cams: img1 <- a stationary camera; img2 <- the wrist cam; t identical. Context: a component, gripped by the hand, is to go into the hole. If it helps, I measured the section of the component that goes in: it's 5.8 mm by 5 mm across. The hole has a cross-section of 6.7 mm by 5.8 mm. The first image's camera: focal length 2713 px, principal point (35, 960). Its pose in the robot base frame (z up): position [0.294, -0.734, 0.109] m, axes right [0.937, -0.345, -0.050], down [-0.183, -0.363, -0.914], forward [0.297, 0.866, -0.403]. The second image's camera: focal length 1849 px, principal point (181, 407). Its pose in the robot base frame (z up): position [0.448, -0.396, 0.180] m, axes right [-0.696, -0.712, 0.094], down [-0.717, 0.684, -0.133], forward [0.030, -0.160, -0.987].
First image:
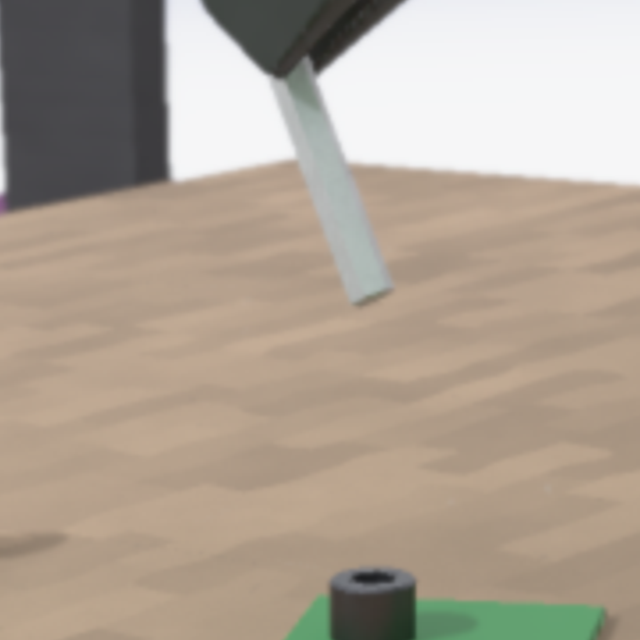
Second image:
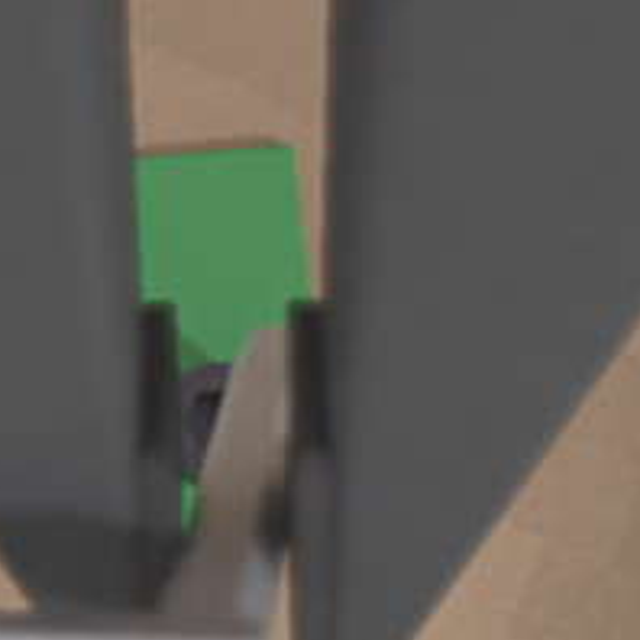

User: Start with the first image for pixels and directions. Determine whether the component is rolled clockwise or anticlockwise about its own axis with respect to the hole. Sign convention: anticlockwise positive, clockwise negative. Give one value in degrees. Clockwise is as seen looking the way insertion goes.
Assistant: -6
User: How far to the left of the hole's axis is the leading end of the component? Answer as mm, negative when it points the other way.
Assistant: -0.1
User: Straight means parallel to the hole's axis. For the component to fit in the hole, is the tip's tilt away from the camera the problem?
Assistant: No
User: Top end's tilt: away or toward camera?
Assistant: away
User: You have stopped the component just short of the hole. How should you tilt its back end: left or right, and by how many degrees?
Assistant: Right, 20°
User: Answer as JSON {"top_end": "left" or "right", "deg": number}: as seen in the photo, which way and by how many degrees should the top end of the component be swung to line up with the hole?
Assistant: {"top_end": "right", "deg": 20}
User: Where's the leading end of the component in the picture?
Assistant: (373, 299)
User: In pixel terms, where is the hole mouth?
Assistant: (372, 578)
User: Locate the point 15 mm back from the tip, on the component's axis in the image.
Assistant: (331, 186)
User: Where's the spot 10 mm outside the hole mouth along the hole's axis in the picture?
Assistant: (372, 502)
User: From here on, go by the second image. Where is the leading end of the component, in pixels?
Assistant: (275, 358)
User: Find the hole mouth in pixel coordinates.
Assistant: (219, 421)
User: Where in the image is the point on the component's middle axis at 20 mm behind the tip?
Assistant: (255, 444)
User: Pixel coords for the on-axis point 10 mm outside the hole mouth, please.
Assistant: (232, 406)
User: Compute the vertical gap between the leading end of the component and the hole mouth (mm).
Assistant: 35.8 mm
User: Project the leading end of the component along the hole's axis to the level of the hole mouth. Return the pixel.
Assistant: (219, 419)
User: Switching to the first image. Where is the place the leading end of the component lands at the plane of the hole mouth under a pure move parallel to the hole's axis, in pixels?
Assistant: (373, 578)
